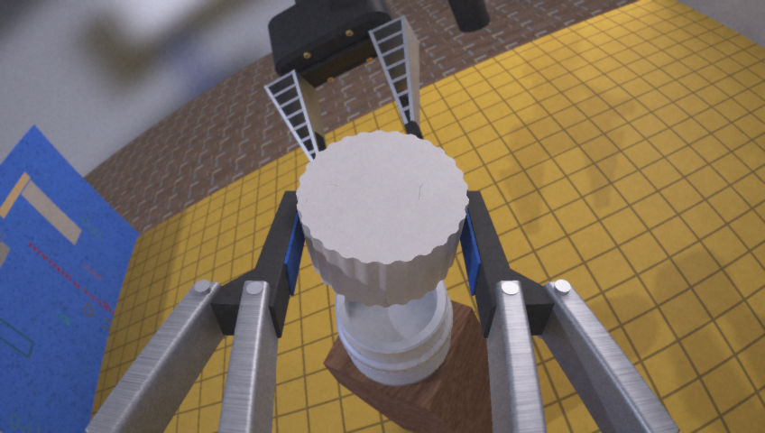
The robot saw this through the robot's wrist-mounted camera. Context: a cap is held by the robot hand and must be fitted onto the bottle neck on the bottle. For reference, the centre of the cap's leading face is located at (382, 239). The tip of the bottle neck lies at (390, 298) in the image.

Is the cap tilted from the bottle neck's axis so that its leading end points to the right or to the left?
left
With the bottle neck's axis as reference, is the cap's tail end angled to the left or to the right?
right
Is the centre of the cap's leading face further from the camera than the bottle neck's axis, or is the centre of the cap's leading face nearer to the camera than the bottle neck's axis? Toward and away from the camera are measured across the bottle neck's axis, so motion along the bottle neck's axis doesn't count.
further
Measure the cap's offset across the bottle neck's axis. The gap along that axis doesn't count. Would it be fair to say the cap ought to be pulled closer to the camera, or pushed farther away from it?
pulled
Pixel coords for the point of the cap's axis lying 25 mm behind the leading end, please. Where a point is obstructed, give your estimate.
(382, 196)
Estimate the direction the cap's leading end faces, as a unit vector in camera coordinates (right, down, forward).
[0.00, 0.60, 0.80]
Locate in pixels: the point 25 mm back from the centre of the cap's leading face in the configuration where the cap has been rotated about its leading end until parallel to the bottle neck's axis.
(374, 197)
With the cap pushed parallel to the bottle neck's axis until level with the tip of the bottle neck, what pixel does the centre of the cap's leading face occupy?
(390, 283)
